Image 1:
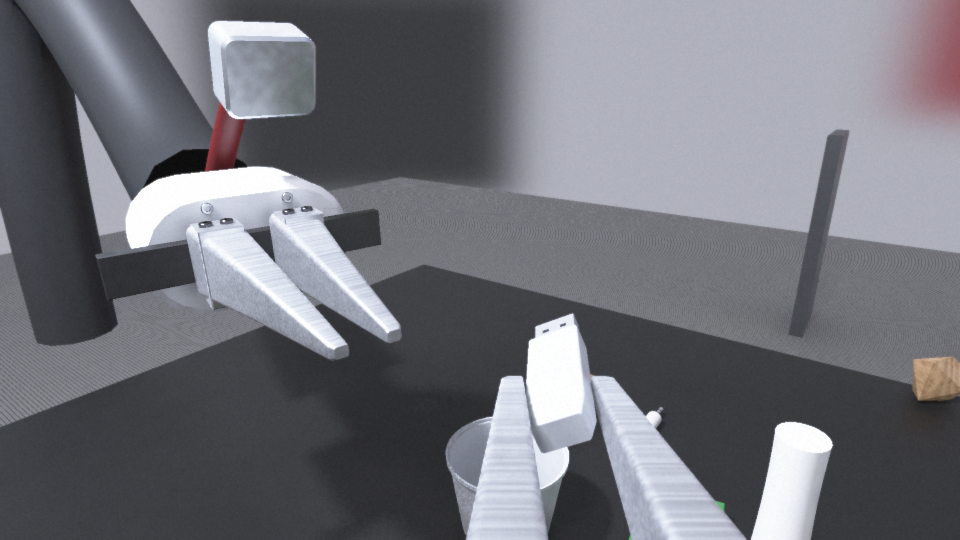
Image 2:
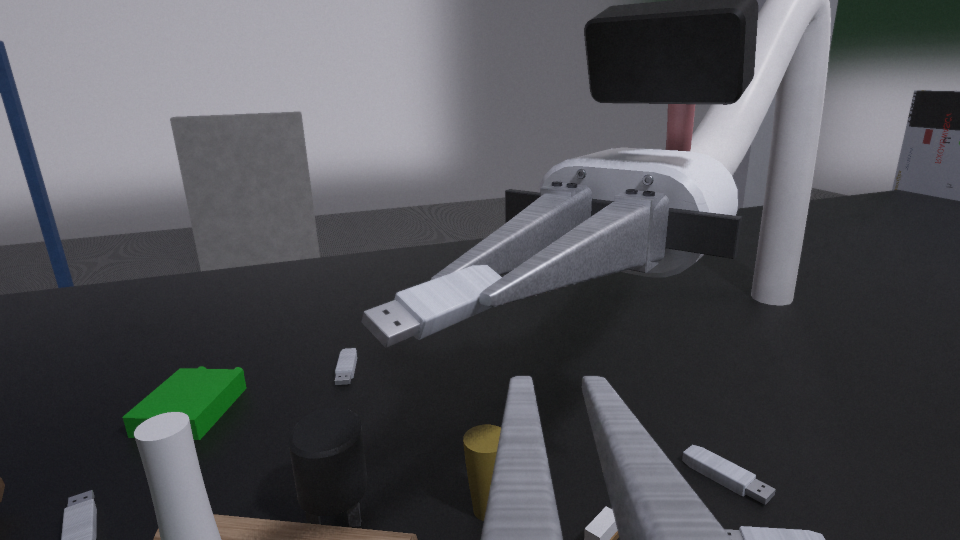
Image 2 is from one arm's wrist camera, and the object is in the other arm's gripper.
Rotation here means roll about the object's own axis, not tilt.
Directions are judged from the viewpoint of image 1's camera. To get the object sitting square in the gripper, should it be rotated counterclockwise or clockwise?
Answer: Clockwise

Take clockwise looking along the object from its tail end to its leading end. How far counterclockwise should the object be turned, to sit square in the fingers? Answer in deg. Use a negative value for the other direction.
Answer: -24

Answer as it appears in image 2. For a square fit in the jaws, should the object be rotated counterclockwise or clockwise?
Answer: Counterclockwise

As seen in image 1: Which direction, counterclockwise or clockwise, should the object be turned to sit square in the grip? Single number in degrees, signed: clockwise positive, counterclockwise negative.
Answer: +24
